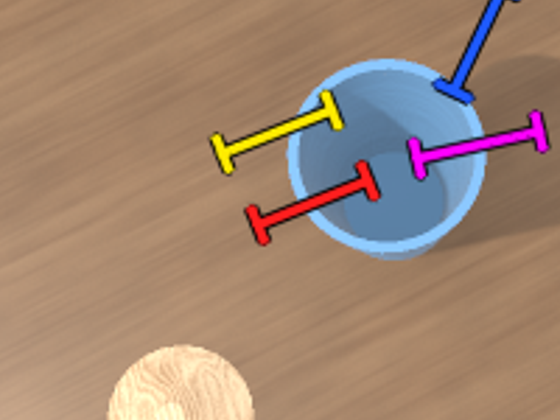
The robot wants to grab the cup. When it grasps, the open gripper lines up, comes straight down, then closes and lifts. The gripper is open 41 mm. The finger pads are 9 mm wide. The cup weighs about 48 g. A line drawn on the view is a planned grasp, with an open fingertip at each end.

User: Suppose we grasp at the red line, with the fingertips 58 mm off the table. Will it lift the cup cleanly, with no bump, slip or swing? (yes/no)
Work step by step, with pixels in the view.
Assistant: Open fingertips: (257, 225) and (367, 180)
Way in: clear.
The fingers overlap it by 25 mm from their tips.
Width at the pads: 6 mm
Once gripped, the pads press on it about 5° from head-on.
Weight: about 48 g
Center of mass: (391, 181), 29 mm horizontally from the middle of where it's gripped
The pads can hold that.
Answer: yes
